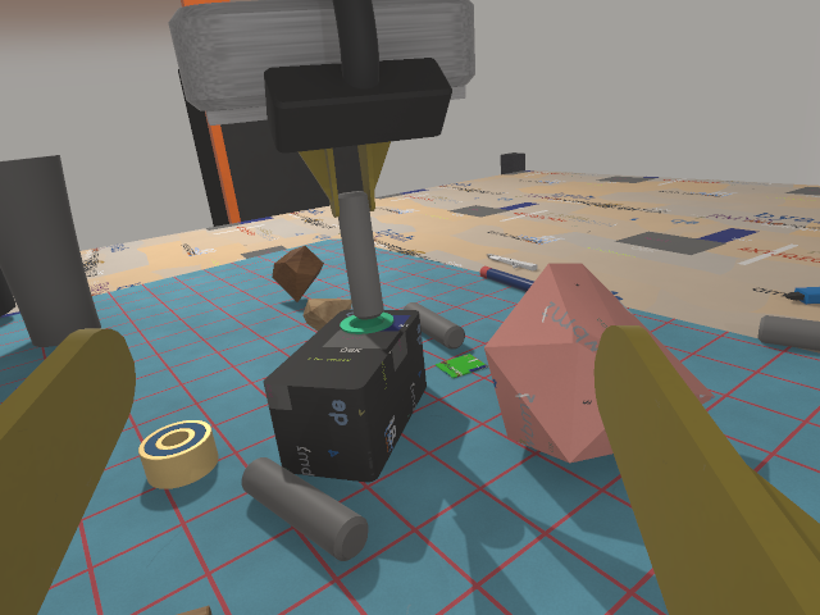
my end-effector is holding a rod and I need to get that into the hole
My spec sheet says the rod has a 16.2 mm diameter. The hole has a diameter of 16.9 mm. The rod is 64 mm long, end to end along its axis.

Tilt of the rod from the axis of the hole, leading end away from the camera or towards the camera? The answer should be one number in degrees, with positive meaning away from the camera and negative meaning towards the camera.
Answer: -5

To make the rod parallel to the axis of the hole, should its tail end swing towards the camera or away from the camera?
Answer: Towards

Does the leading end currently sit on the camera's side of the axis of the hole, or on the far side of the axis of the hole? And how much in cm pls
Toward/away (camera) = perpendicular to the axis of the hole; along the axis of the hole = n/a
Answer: Far side, 0.09 cm
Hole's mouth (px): (366,321)
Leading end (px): (369,315)
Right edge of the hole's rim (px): (382,319)
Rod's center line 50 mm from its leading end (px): (354,221)
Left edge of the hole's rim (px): (351,323)
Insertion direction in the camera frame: [0.10, 0.94, 0.34]
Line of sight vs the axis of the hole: 69°
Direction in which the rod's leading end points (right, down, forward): [0.13, 0.96, 0.26]
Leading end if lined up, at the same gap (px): (366,316)
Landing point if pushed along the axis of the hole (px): (370,320)
